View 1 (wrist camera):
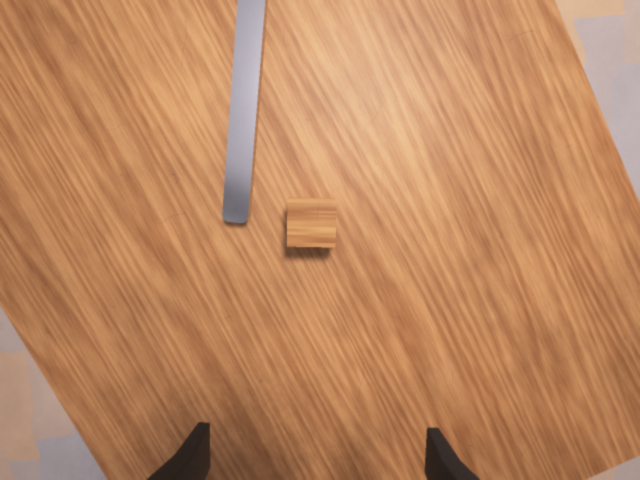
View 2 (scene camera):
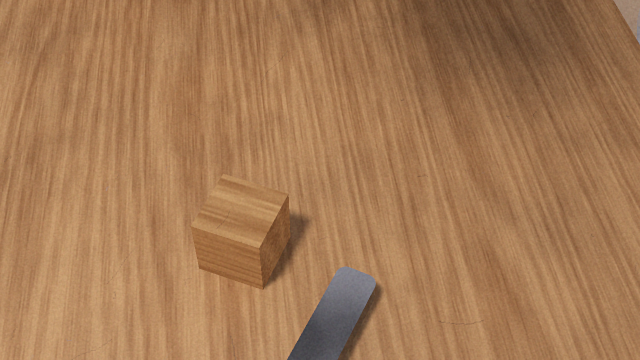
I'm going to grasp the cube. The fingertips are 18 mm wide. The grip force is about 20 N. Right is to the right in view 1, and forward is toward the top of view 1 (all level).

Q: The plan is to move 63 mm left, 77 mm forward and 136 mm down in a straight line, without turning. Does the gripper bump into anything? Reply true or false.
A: true
